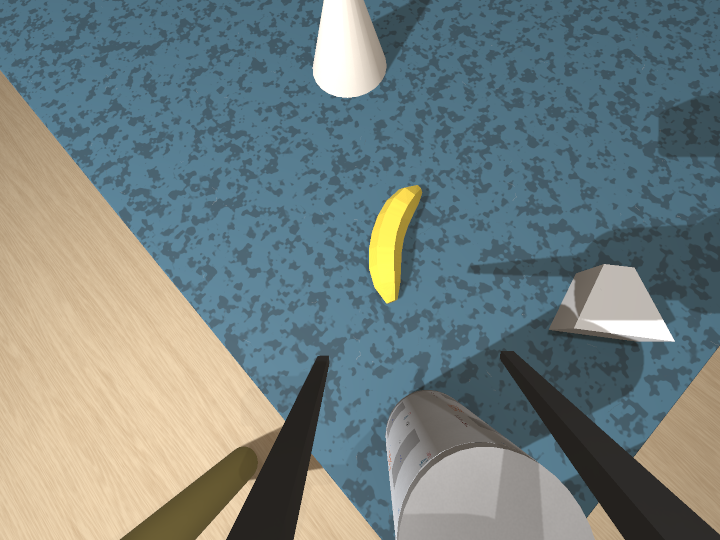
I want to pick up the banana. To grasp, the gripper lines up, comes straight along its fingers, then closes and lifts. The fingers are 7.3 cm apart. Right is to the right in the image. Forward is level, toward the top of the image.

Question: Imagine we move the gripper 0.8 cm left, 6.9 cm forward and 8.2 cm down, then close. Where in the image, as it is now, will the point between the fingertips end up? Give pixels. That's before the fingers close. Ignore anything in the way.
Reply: [385, 256]

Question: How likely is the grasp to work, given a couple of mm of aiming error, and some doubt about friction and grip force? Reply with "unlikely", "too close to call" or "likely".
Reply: unlikely
